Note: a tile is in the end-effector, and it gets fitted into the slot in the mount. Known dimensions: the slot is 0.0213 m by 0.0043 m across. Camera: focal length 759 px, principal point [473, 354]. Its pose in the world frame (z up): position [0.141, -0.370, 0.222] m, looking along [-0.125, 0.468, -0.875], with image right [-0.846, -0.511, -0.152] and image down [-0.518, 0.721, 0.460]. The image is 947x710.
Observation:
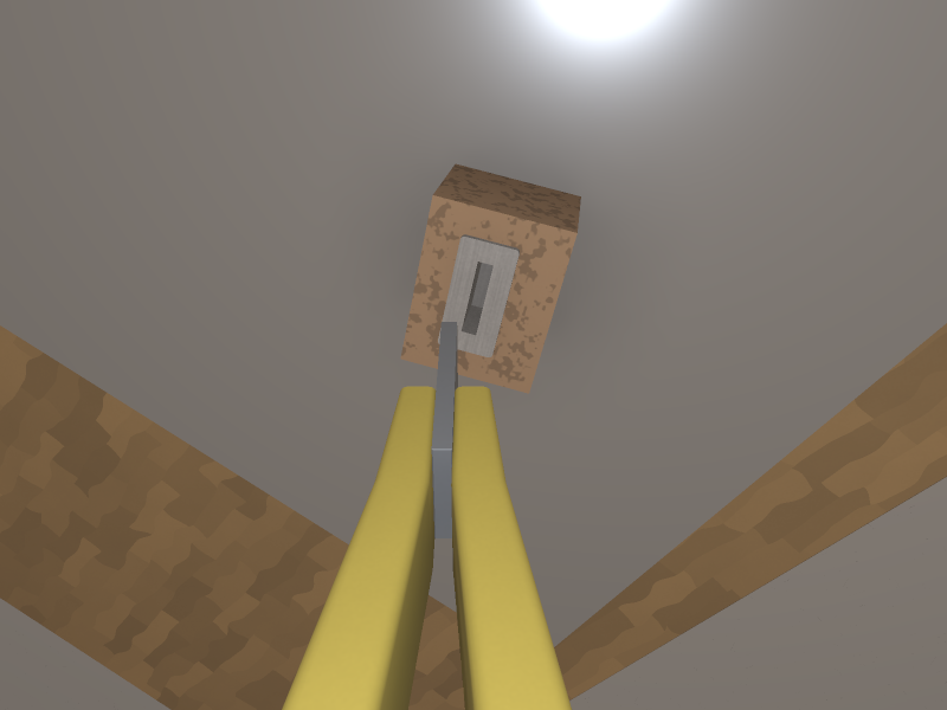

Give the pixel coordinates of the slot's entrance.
[476, 299]
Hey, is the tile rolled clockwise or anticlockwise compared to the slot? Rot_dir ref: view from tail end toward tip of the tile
anticlockwise
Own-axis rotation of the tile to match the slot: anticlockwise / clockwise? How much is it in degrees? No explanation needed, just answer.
12 deg clockwise
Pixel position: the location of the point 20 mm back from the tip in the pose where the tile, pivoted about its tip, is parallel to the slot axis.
[432, 407]
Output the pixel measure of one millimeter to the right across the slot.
3.7
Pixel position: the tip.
[450, 361]
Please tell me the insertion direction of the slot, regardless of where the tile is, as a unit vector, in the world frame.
[0.00, 0.00, -1.00]
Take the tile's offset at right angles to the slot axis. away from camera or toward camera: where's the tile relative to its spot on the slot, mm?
toward camera, 0.7 mm
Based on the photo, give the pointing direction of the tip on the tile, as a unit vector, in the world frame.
[0.16, 0.03, -0.99]
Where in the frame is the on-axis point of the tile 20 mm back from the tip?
[447, 412]
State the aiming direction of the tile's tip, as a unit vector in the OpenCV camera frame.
[0.00, -0.51, 0.86]
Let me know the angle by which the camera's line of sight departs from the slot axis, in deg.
25
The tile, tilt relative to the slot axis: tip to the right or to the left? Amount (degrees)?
9 deg left
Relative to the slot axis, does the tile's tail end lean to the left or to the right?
right
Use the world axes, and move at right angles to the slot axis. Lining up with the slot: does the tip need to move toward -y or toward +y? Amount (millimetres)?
0.6 mm +y
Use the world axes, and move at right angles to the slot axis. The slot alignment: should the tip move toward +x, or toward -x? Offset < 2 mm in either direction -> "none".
none
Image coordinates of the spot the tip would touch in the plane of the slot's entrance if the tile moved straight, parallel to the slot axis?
[475, 295]
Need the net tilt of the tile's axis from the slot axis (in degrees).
9
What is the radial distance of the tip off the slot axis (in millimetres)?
1.1
